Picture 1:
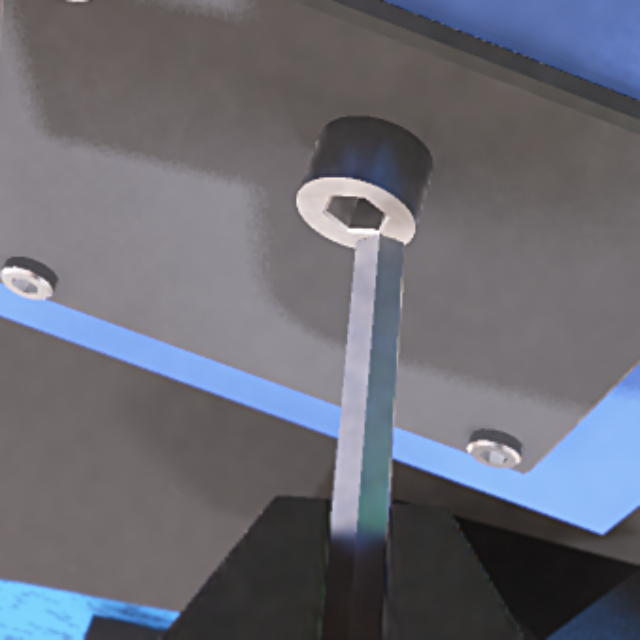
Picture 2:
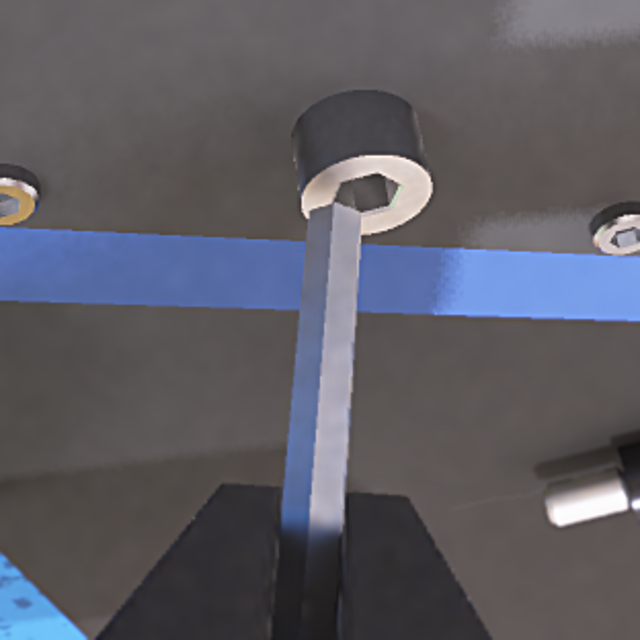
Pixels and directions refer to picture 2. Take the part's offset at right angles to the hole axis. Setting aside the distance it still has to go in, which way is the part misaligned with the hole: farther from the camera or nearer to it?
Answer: Nearer
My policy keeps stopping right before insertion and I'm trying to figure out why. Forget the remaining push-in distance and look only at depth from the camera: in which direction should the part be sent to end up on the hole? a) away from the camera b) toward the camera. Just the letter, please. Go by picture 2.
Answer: a
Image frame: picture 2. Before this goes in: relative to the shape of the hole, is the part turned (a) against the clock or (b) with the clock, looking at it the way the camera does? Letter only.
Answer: a
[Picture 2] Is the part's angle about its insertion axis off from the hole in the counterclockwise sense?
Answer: Yes.
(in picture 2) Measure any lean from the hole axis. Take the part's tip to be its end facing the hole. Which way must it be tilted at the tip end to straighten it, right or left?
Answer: left
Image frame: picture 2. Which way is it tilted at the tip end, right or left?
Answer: right
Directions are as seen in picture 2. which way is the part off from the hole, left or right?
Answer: left
